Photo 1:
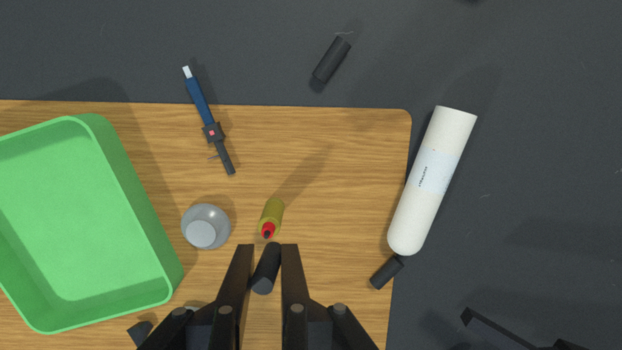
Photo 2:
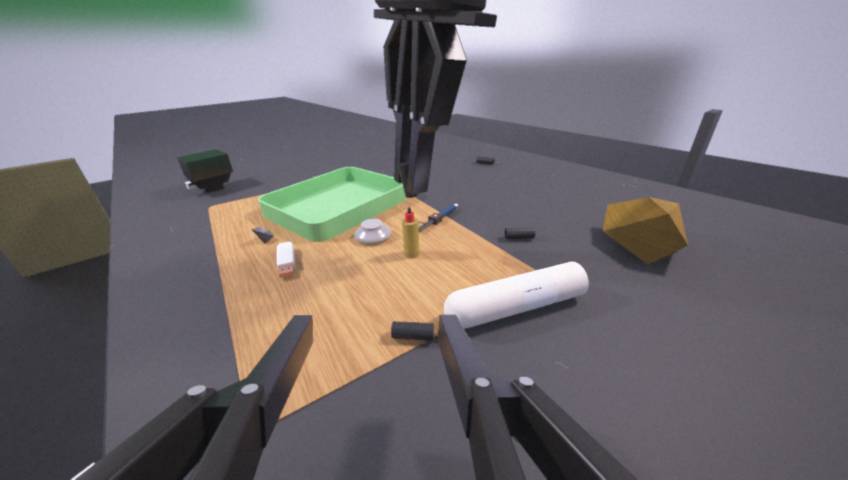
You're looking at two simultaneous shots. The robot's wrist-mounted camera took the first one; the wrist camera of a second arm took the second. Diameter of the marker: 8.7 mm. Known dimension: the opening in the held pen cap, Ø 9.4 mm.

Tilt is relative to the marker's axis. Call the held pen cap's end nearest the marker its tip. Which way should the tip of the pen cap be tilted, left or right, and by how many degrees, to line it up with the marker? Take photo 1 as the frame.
Left, 5 degrees

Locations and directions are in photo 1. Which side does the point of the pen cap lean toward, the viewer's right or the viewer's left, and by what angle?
The viewer's right, 5°

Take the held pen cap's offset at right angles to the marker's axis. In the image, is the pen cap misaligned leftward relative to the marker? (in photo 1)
No

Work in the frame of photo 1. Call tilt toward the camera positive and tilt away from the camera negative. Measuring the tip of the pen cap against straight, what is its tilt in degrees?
+8°
